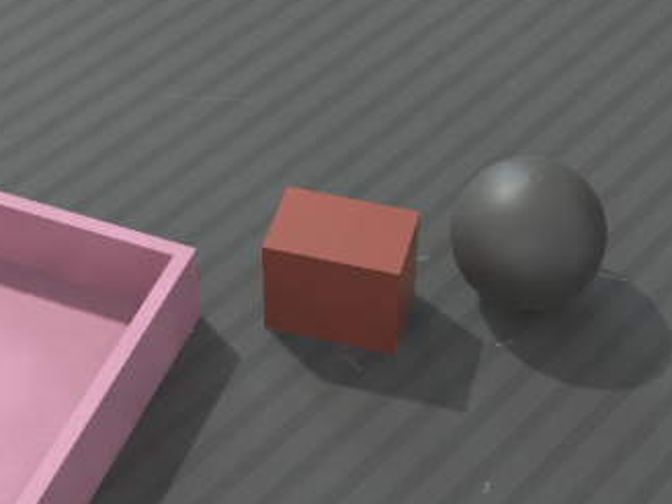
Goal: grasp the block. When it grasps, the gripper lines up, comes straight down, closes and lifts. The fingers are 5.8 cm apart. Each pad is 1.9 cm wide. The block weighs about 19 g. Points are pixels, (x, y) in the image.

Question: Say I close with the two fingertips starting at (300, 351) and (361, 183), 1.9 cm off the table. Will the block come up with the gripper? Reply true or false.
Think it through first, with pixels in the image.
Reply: Way in: clear.
The fingers overlap it by 1.0 cm from their tips.
Width at the pads: 2.1 cm
Once gripped, the pads press on it head-on.
Weight: about 19 g
Center of mass: (341, 270), 0.1 cm horizontally from the middle of where it's gripped
The pads can hold that.
Answer: true
